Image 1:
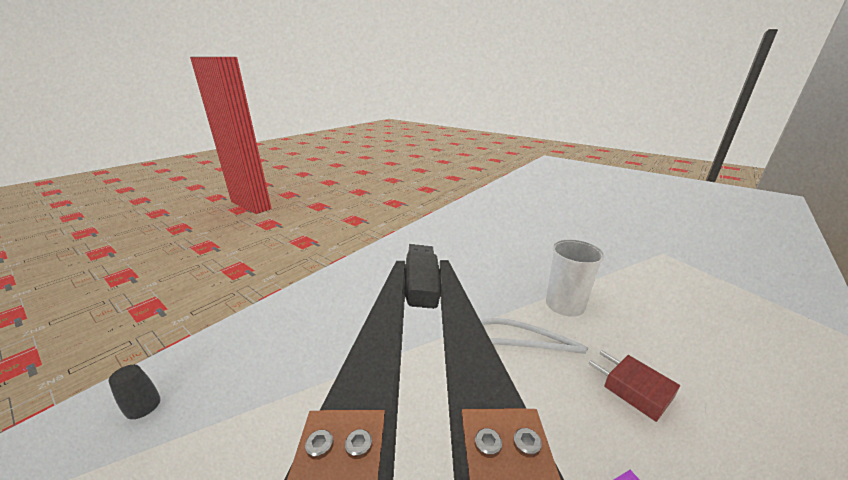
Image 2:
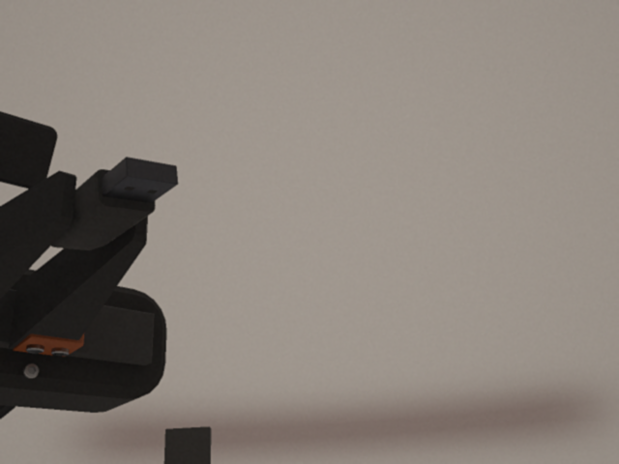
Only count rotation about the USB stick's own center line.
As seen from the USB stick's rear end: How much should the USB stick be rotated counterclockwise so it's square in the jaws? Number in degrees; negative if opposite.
8.3
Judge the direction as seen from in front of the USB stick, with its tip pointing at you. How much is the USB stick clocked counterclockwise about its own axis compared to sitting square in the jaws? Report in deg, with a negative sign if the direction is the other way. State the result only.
8.3
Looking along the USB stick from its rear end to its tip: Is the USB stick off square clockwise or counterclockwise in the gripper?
Clockwise
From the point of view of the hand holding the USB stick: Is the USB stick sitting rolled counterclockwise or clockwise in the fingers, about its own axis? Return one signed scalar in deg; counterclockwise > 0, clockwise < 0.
-8.3
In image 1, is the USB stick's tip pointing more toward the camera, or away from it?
Away
